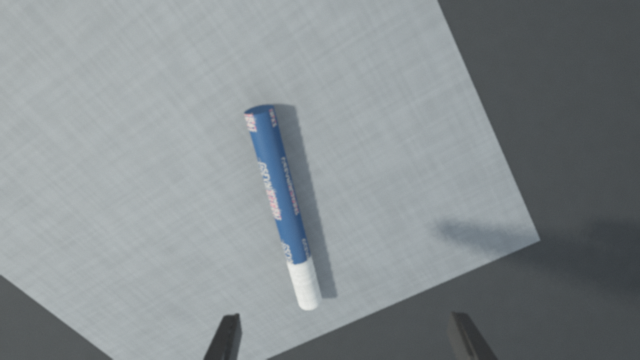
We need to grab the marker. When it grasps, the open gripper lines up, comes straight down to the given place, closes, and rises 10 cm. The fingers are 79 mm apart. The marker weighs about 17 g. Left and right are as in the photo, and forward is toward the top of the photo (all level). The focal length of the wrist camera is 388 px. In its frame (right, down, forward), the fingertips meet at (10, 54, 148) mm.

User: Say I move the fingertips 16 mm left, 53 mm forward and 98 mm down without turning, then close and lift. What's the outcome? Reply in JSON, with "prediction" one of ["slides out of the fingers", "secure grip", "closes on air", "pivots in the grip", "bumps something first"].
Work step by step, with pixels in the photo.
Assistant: Open fingertips: (233, 108) and (380, 107)
Their height above the table: 3 mm
Way in: clear.
The fingers overlap it by 13 mm from their tips.
Width at the pads: 15 mm
Once gripped, the pads press on it head-on.
Weight: about 17 g
Center of mass: (288, 218), 68 mm horizontally from the middle of where it's gripped
The pads can hold that.
Answer: {"prediction": "secure grip"}

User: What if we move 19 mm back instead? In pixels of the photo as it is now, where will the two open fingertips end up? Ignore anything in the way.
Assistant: (245, 355) and (441, 353)

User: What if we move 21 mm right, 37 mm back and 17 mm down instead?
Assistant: (300, 349) and (469, 348)

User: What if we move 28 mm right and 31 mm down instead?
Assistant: (314, 268) and (488, 267)

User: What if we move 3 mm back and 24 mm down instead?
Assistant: (251, 283) and (430, 282)

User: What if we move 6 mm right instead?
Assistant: (257, 322) and (464, 321)

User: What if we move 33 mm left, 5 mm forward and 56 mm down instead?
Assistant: (193, 227) and (351, 226)

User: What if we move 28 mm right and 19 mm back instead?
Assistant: (316, 355) and (511, 353)
